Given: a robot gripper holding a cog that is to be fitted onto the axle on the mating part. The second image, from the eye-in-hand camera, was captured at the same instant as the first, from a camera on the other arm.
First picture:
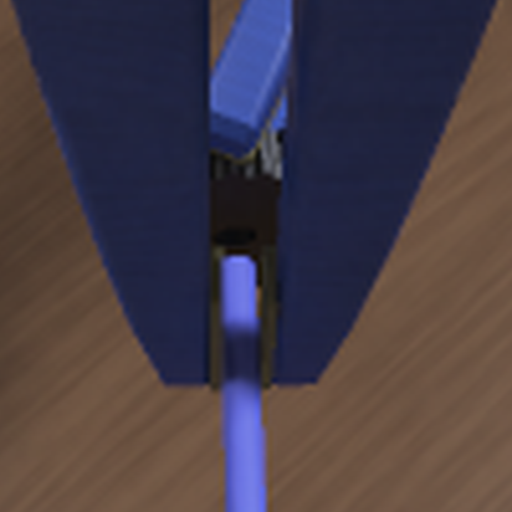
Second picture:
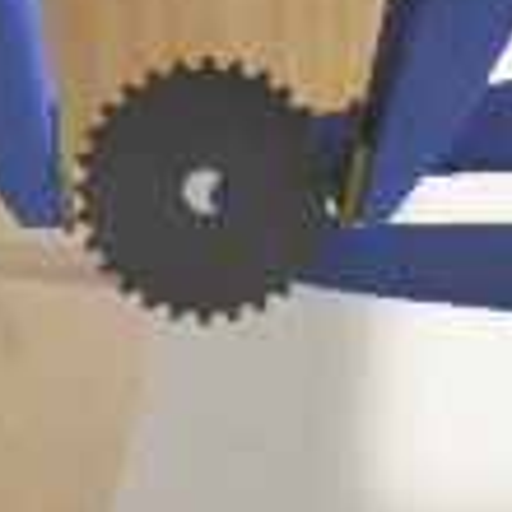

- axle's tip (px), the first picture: (236, 266)
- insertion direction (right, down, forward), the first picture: [0.01, 0.88, -0.47]
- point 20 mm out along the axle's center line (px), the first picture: (232, 166)
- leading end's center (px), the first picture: (235, 236)
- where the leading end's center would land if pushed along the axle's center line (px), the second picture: (209, 195)
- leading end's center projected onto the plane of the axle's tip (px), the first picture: (236, 275)
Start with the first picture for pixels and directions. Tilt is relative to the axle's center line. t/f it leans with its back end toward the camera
true
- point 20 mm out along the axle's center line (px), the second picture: (213, 184)
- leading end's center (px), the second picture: (204, 191)
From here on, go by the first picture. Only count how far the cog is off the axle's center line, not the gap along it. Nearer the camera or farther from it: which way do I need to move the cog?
Nearer the camera.
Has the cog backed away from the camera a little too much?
Yes
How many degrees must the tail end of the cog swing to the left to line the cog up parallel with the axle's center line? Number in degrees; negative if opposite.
-4
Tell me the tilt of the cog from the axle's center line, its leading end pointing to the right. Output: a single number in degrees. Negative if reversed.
+4
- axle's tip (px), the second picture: (224, 196)
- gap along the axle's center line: 8 mm
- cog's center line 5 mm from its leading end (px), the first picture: (232, 209)
